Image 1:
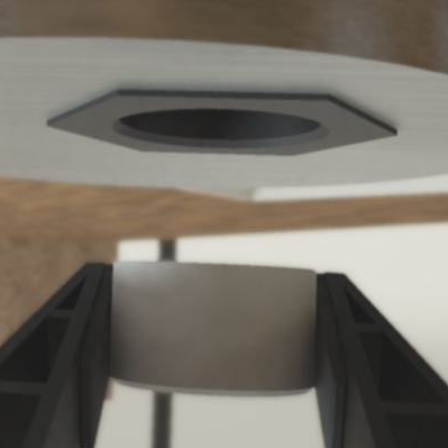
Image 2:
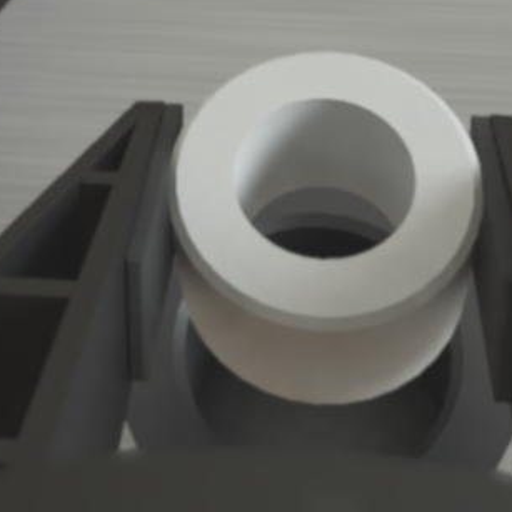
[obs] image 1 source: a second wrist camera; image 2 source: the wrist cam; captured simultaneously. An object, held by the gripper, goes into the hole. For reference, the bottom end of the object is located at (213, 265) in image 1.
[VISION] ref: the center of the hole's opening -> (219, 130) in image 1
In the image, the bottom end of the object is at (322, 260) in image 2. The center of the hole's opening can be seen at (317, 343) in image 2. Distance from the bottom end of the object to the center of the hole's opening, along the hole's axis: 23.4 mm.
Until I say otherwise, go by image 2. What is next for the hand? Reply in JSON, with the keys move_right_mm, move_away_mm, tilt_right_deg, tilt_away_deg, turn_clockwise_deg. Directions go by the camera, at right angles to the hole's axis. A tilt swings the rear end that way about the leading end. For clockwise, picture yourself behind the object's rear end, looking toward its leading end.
{"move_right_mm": -0.4, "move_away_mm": 0.1, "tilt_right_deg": 0, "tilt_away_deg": 0, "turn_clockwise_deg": 0}
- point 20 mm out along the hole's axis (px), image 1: (216, 246)
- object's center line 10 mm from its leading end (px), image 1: (212, 326)
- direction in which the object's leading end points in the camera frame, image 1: [0.04, -0.98, 0.20]
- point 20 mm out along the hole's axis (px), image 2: (318, 272)
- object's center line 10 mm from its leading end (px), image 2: (323, 218)
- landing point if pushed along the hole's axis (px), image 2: (320, 344)
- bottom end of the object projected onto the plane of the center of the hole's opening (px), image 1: (216, 130)
